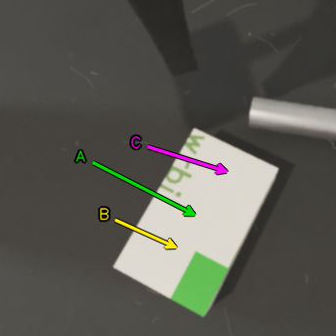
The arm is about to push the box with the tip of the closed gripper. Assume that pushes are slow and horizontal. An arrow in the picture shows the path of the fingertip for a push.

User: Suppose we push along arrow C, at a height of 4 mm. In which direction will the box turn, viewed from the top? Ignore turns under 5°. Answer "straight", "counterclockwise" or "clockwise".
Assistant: clockwise

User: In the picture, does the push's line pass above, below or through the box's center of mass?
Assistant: Above it

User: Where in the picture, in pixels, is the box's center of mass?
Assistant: (202, 218)

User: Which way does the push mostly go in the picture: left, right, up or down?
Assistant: right

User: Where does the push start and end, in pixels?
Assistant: From (148, 146) to (225, 171)
